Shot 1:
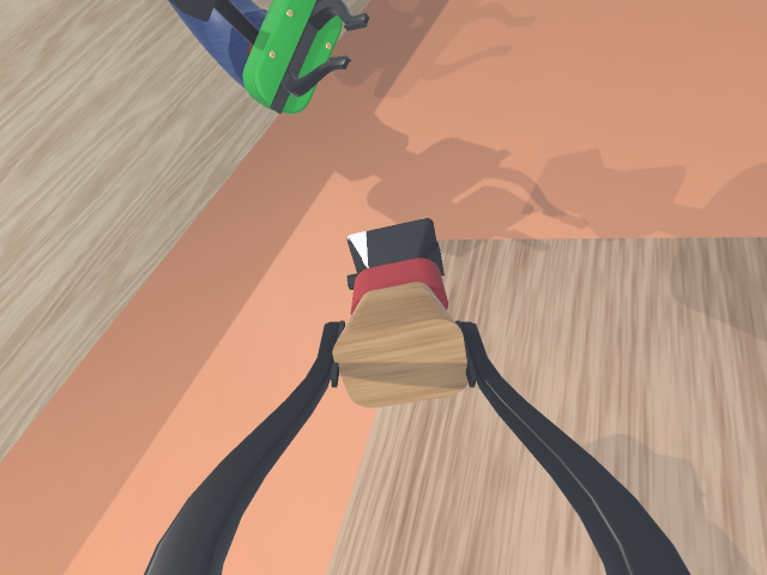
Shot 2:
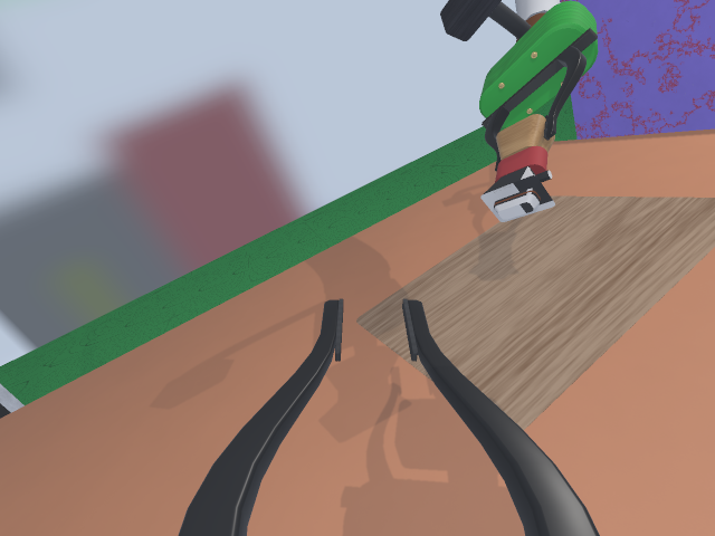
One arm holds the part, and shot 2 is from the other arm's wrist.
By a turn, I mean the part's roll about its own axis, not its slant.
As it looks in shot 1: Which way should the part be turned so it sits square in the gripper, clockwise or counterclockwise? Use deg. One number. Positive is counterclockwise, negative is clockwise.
-13
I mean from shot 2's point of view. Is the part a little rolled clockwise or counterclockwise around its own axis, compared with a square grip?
clockwise
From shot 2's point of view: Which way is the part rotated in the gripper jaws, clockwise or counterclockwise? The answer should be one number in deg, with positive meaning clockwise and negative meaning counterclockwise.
13
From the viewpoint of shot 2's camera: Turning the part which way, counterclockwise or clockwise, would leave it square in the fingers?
counterclockwise
